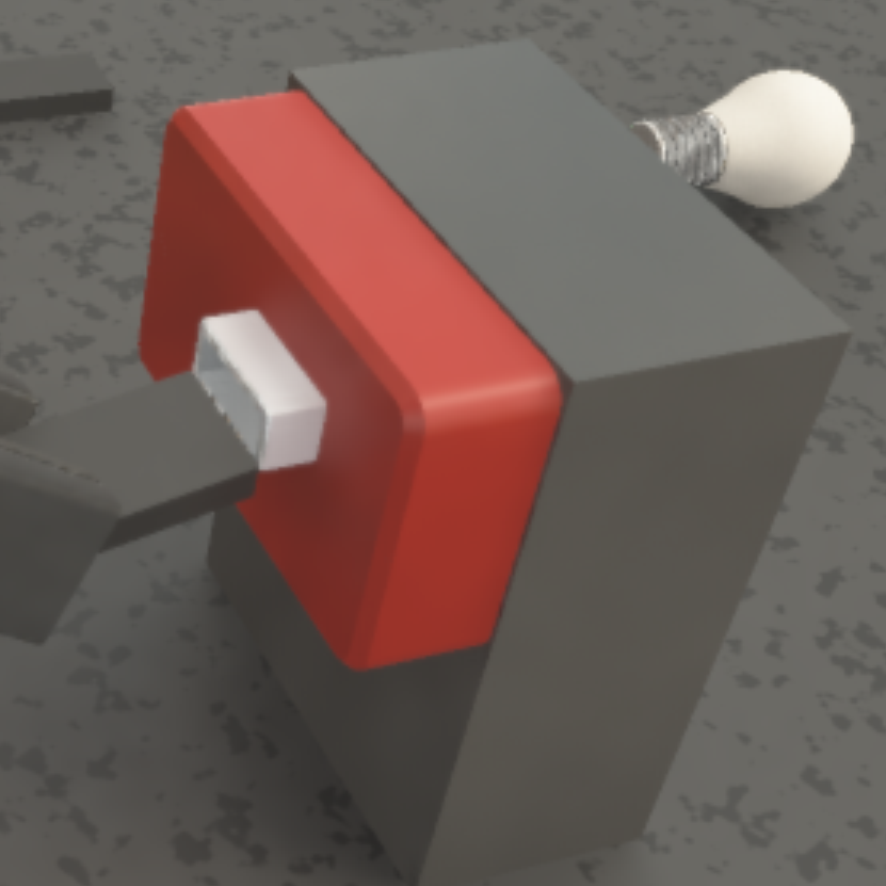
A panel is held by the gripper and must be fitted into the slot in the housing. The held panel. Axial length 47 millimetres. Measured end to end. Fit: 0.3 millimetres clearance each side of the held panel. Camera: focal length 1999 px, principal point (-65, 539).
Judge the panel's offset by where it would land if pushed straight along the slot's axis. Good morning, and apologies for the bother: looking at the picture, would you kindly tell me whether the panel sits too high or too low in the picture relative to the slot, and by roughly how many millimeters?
Too low, by 5.0 mm

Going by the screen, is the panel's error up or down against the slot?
The error is down on the screen.

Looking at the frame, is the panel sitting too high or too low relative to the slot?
Too low

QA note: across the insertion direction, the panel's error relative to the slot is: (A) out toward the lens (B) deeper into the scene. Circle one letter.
A

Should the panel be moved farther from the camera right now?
Yes

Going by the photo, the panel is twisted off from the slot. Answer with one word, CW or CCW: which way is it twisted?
CW

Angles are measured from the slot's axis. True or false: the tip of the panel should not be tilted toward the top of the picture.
True

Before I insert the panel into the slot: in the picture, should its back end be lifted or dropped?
Lifted

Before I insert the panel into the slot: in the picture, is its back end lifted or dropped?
Dropped
